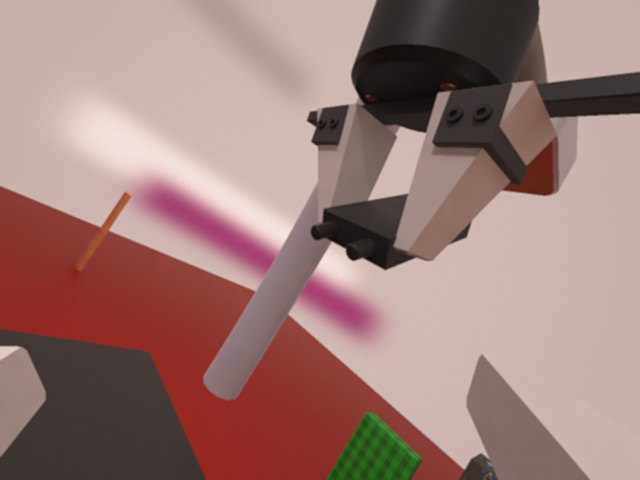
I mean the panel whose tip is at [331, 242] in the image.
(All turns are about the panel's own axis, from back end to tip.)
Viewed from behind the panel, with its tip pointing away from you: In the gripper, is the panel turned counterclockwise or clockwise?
counterclockwise

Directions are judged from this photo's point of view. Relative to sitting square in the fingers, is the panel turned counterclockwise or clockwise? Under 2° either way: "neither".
clockwise

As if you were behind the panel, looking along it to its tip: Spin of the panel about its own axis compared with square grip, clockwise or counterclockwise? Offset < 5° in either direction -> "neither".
counterclockwise
